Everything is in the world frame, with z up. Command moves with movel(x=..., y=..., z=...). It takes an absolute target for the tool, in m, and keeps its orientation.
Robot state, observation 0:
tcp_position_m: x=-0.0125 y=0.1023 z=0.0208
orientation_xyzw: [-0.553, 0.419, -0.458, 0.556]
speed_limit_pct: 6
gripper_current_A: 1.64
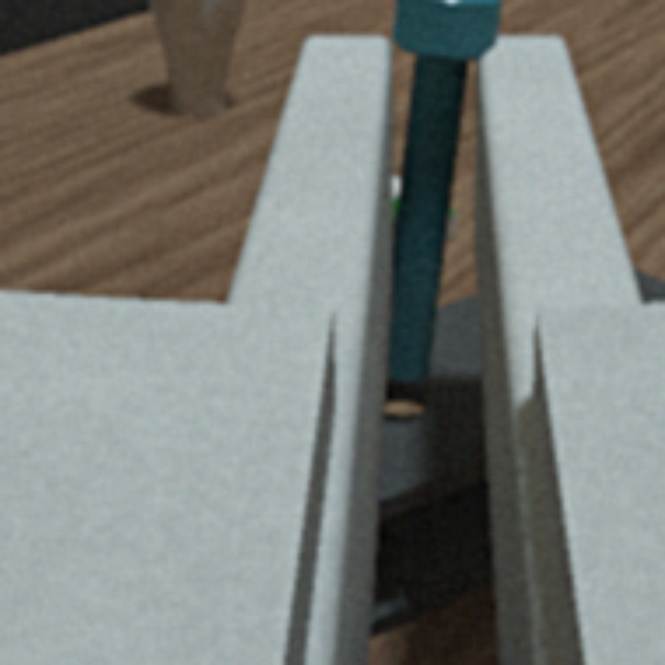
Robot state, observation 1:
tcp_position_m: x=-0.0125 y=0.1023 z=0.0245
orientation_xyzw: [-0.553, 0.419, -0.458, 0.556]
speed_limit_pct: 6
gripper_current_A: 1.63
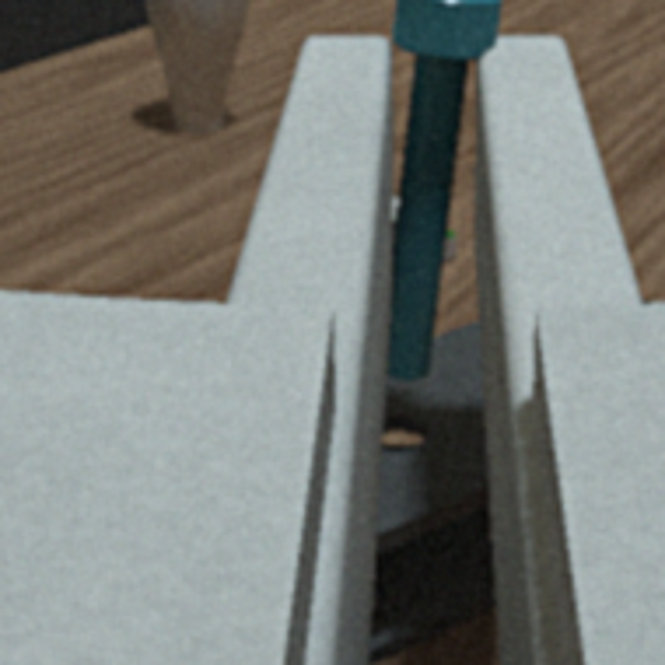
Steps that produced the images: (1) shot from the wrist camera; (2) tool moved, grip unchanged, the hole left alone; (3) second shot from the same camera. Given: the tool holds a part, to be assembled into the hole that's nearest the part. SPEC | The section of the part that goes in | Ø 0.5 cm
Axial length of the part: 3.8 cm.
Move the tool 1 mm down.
movel(x=-0.0125, y=0.1023, z=0.0235)

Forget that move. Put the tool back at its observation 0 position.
movel(x=-0.0125, y=0.1023, z=0.0208)
